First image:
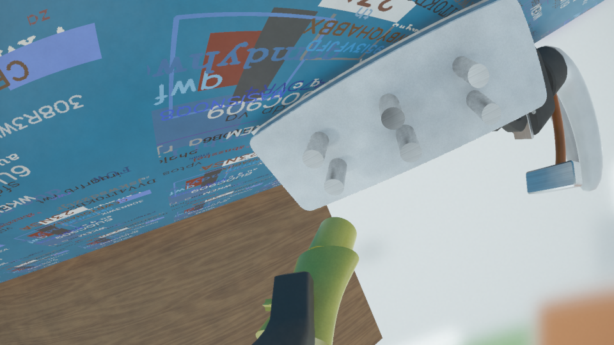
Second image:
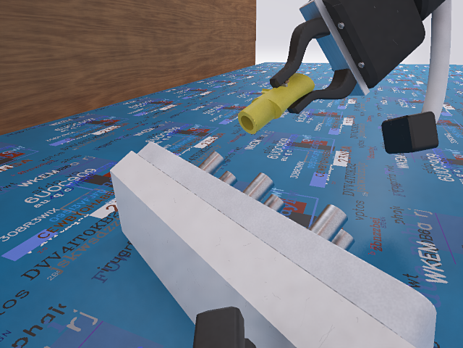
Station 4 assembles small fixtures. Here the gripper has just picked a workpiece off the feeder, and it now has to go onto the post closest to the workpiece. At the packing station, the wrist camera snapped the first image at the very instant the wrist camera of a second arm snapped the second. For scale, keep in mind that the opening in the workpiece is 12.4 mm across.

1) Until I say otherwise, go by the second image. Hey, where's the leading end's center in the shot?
(247, 123)
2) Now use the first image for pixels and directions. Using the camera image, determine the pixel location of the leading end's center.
(338, 232)
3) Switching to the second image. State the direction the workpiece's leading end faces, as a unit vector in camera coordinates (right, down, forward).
[-0.70, 0.59, -0.41]
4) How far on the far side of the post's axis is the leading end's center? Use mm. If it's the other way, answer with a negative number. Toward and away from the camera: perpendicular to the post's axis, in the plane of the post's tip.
-6.3
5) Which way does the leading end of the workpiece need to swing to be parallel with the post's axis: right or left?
right
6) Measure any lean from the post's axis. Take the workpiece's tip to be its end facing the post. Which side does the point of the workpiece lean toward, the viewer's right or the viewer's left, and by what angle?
The viewer's left, 6°
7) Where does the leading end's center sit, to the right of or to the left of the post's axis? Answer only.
left
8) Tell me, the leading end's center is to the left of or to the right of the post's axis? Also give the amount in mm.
3.0 mm left
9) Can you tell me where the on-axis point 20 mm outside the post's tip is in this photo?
(237, 138)
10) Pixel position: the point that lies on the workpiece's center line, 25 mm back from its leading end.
(269, 106)
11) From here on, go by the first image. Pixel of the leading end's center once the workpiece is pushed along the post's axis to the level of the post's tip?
(343, 192)
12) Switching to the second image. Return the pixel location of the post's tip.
(219, 157)
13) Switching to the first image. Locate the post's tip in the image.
(333, 187)
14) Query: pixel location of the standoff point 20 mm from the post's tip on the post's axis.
(329, 210)
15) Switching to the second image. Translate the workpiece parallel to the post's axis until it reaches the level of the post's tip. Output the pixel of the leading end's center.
(217, 152)
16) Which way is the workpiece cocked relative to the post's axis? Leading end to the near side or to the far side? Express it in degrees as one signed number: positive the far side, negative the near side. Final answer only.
-8
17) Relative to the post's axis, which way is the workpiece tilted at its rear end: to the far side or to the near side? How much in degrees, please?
8° to the far side
